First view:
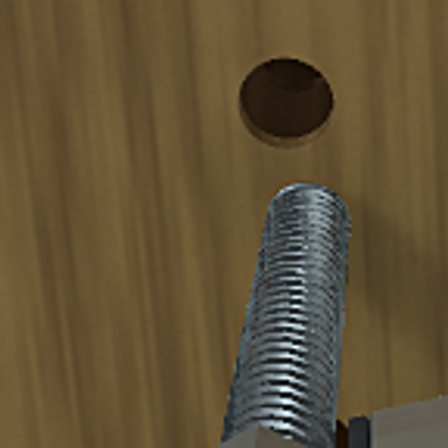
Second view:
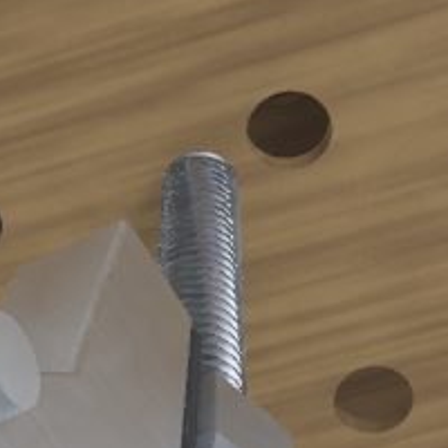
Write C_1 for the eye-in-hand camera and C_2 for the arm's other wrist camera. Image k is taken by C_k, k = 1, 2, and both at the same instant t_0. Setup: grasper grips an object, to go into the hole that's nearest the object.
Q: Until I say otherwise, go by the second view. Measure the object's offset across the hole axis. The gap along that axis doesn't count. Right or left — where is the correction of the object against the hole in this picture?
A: Right
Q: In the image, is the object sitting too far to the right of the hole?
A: No
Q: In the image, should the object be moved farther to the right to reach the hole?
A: Yes
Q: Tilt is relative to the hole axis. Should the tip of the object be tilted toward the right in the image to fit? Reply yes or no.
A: no
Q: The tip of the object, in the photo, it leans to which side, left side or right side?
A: right
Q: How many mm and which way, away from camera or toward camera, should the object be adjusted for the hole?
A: 3.0 mm toward the camera.
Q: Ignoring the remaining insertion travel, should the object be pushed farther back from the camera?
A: No.
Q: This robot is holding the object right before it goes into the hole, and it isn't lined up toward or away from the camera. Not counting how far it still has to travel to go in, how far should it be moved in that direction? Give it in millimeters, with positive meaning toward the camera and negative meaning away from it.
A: +3.0 mm
